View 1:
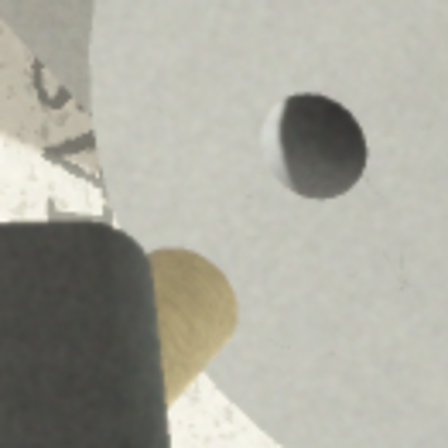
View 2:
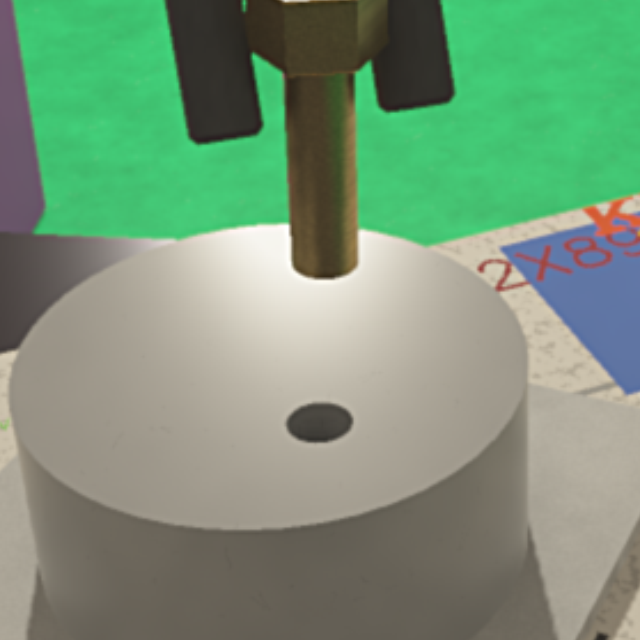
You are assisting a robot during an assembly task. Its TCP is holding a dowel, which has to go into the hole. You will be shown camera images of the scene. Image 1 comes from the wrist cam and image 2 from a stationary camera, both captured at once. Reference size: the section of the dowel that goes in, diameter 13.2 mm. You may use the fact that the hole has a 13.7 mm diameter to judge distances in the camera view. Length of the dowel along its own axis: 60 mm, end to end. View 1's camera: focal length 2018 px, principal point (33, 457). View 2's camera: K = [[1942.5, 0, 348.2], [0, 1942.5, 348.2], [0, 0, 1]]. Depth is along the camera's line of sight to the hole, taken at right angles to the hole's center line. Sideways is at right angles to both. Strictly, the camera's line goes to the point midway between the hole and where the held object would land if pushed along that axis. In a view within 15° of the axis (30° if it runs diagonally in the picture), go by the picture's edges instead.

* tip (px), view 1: (182, 302)
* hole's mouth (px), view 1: (313, 146)
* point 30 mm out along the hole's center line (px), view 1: (213, 245)
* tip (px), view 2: (325, 261)
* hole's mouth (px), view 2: (319, 422)
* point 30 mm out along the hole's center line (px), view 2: (310, 299)
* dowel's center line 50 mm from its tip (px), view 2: (317, 23)
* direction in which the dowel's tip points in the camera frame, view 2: [0.02, 0.82, 0.57]
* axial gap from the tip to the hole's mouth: 38.0 mm
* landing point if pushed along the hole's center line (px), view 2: (335, 419)
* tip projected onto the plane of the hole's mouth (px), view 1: (311, 172)
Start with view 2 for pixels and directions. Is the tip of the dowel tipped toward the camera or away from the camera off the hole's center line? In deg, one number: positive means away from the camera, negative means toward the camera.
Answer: 0
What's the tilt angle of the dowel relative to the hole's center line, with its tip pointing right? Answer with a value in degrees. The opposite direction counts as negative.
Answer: -2
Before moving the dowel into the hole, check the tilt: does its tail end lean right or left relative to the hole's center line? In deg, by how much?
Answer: right, 2 degrees
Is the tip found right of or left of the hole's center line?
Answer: right
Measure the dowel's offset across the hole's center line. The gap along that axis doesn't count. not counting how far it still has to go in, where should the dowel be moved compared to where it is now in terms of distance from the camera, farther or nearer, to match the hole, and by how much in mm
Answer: nearer, 0.7 mm
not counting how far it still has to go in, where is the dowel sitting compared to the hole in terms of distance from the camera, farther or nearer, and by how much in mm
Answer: farther, 0.7 mm
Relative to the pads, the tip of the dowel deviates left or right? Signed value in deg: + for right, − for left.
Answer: -2
